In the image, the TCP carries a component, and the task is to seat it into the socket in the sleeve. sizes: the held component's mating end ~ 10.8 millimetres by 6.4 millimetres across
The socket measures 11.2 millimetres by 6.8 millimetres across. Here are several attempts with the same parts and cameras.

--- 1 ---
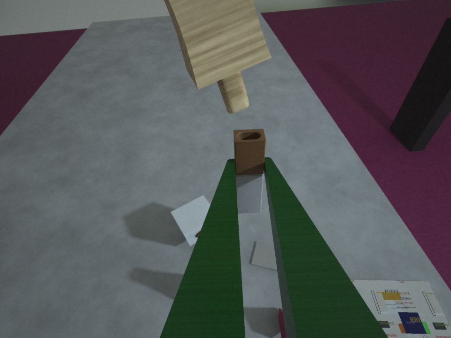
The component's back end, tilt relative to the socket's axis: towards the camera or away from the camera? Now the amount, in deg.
Towards, 1.9°
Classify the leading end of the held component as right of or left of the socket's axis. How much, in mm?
Left, 5 mm
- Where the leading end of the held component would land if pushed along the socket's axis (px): [238, 135]

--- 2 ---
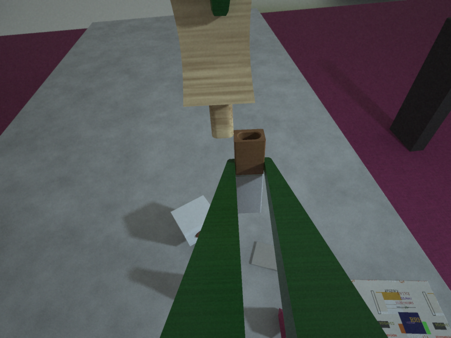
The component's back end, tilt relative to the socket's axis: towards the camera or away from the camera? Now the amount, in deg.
Away, 6.7°
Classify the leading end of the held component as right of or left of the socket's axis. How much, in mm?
Left, 13 mm
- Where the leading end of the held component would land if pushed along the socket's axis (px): [222, 136]

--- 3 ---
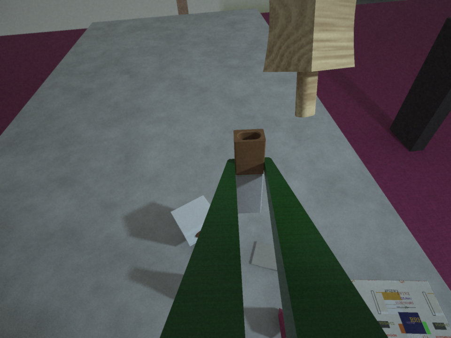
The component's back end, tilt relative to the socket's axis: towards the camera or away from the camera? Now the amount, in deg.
Away, 17.3°
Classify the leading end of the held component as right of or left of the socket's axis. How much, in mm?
Right, 26 mm
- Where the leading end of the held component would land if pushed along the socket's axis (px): [302, 130]

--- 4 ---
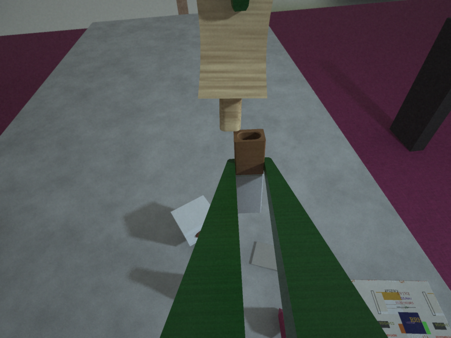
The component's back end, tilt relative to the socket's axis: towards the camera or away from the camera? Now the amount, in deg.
Away, 6.3°
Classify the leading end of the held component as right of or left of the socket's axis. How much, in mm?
Left, 10 mm
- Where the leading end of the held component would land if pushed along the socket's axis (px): [230, 129]

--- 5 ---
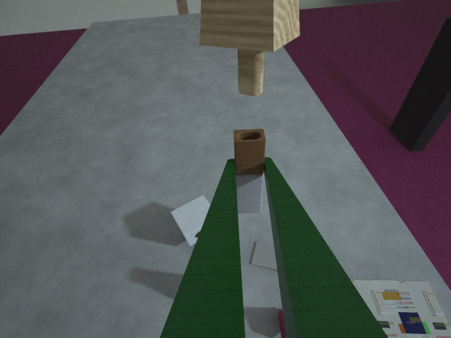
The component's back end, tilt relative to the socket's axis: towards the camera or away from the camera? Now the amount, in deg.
Away, 2.8°
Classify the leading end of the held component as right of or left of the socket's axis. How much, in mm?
0 mm
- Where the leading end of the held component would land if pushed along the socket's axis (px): [249, 137]

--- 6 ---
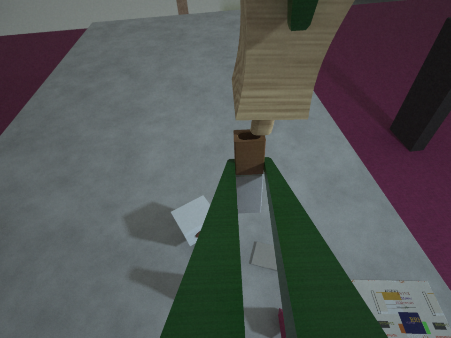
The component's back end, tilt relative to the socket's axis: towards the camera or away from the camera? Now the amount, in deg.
Towards, 14.0°
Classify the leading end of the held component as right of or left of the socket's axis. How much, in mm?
Right, 6 mm
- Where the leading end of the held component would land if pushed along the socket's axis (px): [260, 132]

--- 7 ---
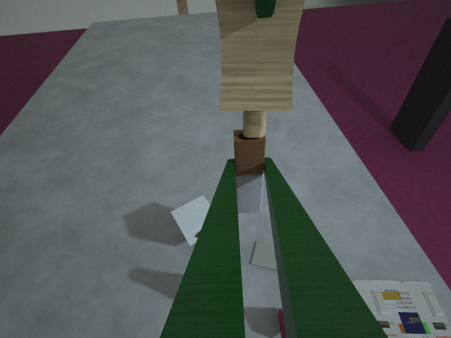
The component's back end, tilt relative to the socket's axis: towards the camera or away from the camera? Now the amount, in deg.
Towards, 1.3°
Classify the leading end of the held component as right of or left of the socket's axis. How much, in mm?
Right, 2 mm
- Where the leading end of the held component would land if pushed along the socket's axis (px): [253, 135]

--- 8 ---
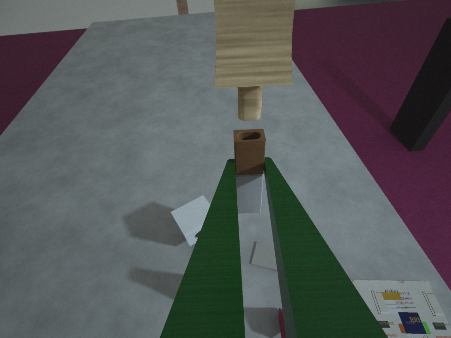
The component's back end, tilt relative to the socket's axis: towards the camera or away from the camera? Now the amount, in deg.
0.0°
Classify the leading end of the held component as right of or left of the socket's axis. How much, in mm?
0 mm
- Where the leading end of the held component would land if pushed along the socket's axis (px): [249, 135]
